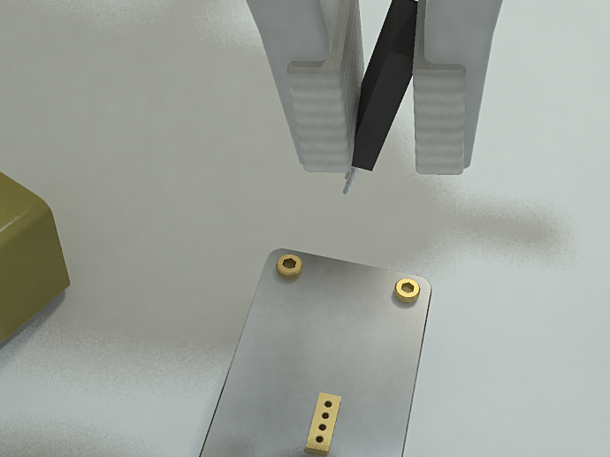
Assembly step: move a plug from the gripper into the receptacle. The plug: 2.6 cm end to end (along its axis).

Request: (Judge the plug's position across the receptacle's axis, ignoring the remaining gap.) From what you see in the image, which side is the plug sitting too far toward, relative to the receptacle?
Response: The left
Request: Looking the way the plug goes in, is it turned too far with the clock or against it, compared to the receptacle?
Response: Against it
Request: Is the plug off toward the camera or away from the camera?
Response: away from the camera
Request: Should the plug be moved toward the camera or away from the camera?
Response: toward the camera
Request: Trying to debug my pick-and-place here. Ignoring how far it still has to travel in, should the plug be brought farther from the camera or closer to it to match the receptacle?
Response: Closer
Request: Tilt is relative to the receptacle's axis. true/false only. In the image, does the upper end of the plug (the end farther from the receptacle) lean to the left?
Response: false
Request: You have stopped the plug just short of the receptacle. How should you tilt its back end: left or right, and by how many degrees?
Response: Left, 10.1°
